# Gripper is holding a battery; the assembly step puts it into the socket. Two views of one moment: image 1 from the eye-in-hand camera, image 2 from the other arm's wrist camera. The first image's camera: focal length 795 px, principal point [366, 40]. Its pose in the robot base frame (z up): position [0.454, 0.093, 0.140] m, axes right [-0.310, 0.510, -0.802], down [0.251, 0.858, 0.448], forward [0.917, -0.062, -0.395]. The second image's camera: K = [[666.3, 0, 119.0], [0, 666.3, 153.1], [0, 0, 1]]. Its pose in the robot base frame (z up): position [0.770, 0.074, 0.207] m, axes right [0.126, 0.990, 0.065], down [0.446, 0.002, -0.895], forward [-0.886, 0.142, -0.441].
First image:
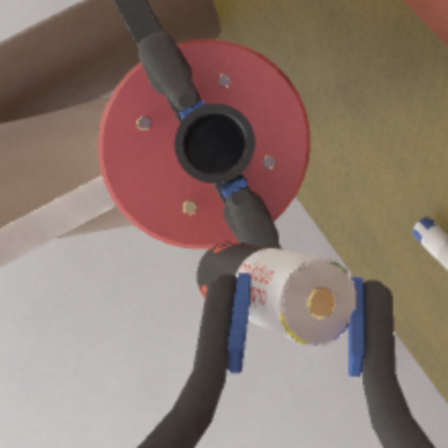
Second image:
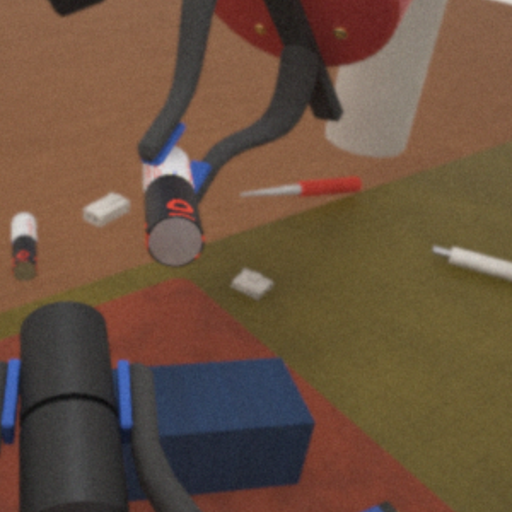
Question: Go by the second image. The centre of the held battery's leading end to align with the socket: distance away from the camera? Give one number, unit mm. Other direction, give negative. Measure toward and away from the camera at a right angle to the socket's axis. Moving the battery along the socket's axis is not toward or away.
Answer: 6.6
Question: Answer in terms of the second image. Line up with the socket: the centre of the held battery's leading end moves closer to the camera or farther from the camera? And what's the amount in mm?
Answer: Farther, 6.6 mm
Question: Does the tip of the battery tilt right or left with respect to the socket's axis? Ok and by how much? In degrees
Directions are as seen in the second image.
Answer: Left, 5.7 deg
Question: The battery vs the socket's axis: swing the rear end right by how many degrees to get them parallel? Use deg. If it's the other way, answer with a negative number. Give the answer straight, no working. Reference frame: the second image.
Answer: -5.7
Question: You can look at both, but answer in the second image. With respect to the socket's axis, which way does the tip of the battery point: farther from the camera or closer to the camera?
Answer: Closer
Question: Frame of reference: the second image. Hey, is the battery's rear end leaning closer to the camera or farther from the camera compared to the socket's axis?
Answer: Farther
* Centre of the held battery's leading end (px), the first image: [227, 273]
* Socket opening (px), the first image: [215, 143]
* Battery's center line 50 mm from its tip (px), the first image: [319, 302]
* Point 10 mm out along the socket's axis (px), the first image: [214, 140]
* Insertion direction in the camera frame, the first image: [-0.18, 0.18, 0.97]
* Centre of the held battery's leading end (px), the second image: [175, 241]
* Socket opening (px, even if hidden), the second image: [63, 330]
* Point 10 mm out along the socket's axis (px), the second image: [61, 297]
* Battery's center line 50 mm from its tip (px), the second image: [165, 165]
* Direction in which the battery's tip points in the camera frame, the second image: [-0.02, 0.35, -0.94]
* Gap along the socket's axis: 15.8 mm
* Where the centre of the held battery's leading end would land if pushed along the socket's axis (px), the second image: [188, 290]
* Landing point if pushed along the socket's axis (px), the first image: [227, 266]
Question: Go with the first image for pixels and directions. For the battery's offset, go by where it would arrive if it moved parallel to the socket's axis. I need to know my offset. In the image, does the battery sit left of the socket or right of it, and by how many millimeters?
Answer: Right of it, 3.8 mm
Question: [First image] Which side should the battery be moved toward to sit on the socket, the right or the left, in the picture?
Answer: left
